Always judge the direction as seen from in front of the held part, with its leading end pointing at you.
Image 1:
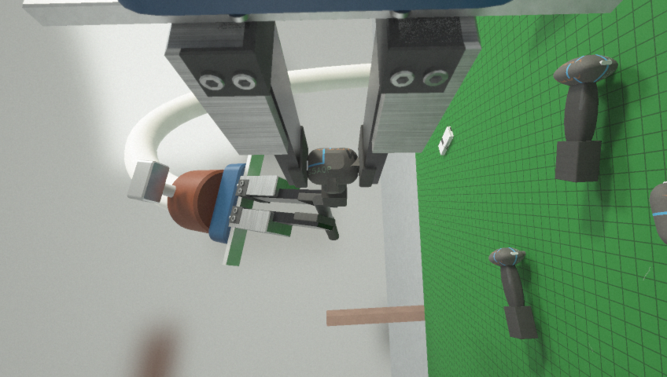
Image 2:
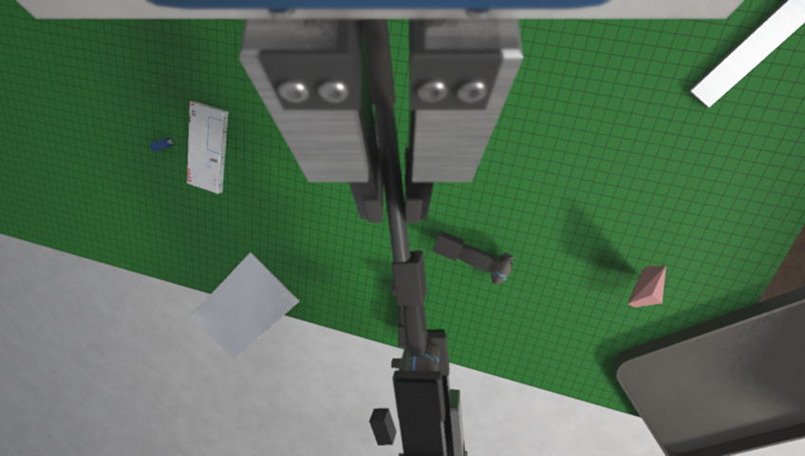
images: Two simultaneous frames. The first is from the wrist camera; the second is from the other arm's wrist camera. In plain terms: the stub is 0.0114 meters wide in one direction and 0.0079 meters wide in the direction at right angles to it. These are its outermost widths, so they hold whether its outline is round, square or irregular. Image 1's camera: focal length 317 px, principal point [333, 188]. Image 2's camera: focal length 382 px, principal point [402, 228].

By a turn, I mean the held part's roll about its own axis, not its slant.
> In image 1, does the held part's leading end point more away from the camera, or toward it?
Away
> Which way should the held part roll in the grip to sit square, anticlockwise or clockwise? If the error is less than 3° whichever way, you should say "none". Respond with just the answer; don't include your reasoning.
none
